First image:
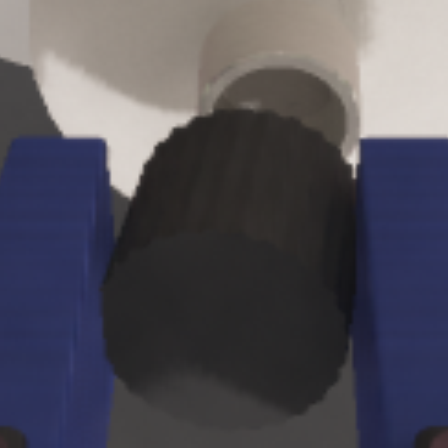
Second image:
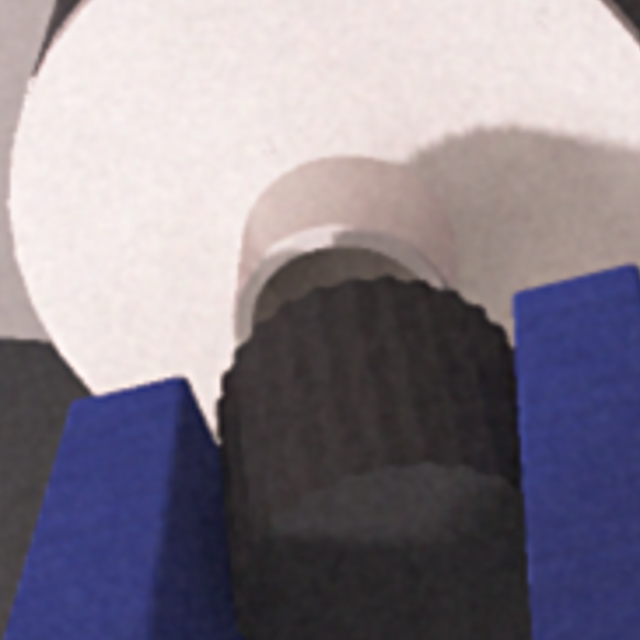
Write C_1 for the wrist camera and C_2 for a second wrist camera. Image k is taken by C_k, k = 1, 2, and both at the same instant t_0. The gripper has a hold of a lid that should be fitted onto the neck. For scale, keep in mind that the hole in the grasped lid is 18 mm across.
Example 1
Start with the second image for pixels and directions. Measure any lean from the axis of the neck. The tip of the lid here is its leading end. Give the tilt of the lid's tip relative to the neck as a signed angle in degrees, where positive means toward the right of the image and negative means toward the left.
-8°

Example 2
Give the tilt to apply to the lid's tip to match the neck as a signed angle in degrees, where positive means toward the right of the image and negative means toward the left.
+8°

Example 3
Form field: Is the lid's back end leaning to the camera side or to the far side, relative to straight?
The back end leans 2° to the far side.

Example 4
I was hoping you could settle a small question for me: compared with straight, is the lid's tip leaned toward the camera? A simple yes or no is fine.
Yes

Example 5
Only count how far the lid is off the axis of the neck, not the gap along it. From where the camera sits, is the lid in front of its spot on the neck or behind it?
in front

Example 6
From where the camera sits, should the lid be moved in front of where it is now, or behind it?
behind

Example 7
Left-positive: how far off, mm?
-2.2 mm

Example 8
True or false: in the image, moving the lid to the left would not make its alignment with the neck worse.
True

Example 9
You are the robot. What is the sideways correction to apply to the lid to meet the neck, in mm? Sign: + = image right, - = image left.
-2.2 mm
